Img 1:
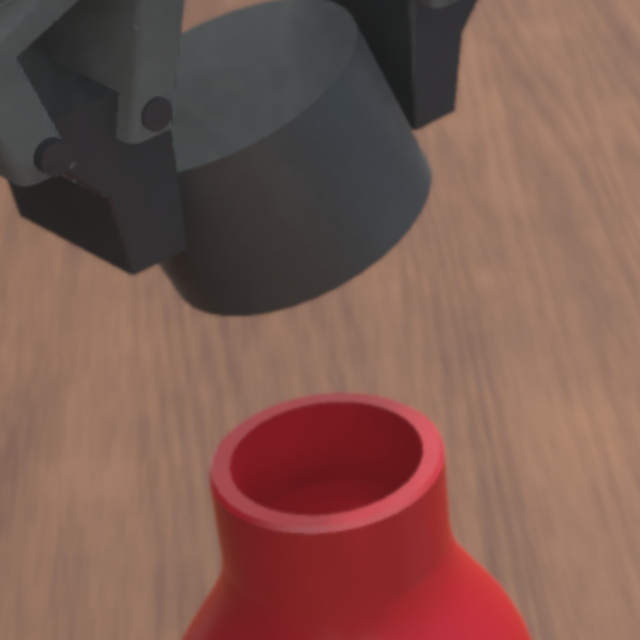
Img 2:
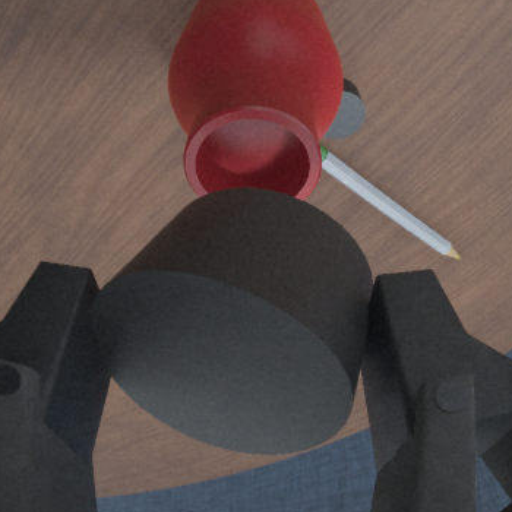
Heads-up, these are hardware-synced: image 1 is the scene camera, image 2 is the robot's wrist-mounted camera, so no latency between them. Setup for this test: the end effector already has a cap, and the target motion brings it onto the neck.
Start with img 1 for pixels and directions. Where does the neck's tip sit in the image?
[327, 456]
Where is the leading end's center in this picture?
[303, 222]
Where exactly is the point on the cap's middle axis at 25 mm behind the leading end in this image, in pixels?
[223, 90]
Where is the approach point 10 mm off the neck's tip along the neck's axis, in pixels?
[321, 406]
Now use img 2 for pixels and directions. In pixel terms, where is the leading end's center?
[262, 282]
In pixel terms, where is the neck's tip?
[252, 168]
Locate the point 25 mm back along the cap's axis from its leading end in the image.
[213, 373]
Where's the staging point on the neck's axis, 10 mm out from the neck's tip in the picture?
[251, 191]
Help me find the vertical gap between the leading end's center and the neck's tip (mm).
41.7 mm
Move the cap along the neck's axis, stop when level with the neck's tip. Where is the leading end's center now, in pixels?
[263, 161]
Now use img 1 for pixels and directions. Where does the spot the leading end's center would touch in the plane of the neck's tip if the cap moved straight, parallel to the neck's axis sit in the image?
[329, 442]
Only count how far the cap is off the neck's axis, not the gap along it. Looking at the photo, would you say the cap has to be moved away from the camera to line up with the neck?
No
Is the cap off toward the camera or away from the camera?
away from the camera
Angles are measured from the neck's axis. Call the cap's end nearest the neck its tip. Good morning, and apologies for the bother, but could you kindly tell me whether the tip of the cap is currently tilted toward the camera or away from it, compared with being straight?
Away
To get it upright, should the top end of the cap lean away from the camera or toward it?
away
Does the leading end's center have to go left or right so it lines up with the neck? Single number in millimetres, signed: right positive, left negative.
-0.6
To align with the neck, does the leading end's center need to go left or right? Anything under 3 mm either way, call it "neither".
neither
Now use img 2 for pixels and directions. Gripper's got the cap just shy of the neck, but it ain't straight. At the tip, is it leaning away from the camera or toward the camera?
Away
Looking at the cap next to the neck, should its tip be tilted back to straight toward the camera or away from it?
Its tip should be tilted back toward the camera.
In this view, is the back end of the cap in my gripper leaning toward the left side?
Yes
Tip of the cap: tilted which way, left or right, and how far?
17° to the right
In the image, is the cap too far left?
No
